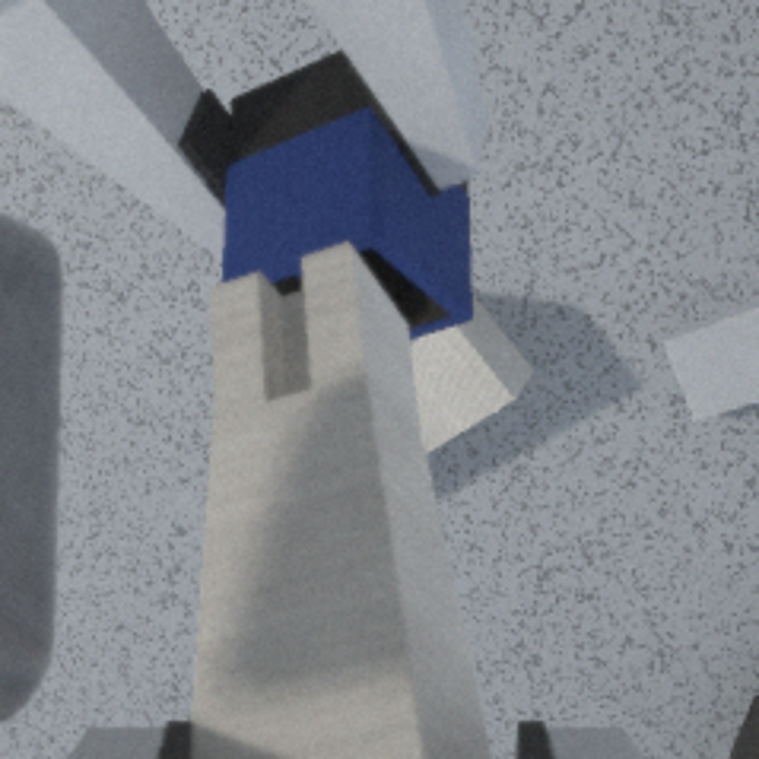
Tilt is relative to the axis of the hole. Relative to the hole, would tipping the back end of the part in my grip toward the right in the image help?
No
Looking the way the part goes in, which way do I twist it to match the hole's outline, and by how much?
Counterclockwise, 11°
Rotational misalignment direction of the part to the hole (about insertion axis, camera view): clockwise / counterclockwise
clockwise
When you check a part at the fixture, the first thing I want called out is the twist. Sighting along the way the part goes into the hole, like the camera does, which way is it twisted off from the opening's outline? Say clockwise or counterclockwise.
clockwise
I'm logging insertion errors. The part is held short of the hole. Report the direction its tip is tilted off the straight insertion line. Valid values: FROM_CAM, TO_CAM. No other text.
FROM_CAM
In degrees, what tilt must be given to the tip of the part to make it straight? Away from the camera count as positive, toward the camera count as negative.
-5°
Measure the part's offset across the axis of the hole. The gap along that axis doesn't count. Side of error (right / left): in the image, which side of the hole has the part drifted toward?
Left
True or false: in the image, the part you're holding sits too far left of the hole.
True
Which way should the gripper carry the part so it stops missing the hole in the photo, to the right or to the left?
It should carry it to the right.
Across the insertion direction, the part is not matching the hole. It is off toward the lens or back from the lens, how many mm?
Toward the lens, 13.4 mm.
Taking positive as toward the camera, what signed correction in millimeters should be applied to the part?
-13.4 mm
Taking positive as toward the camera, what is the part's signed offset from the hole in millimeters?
+13.4 mm
